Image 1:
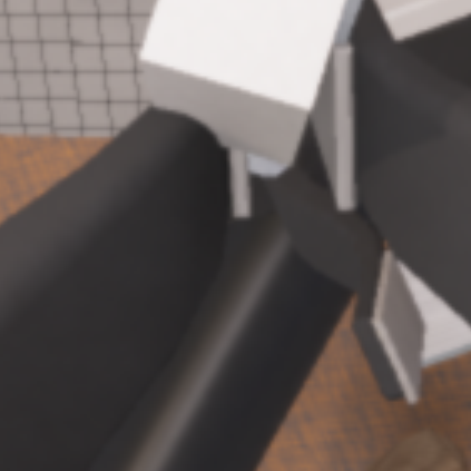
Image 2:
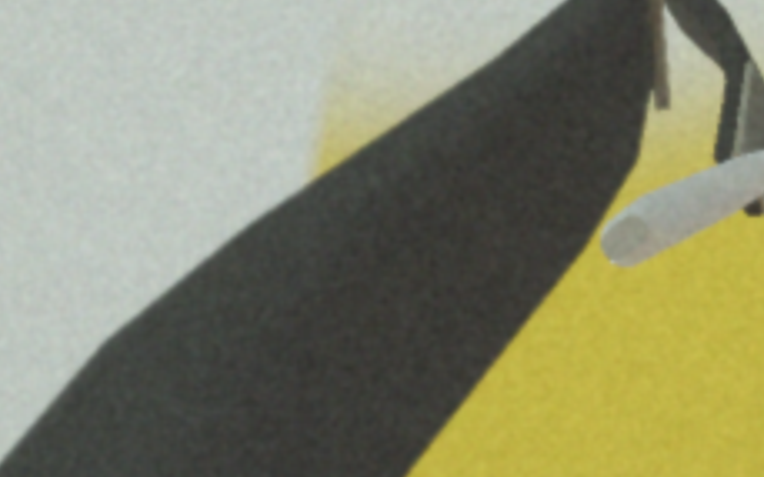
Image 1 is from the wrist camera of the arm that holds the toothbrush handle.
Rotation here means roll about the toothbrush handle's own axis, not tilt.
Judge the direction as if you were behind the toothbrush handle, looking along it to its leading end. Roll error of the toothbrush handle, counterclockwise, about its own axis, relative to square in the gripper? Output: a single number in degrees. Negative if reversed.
-22
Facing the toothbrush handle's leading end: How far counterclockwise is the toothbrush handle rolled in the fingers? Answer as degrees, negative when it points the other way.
22
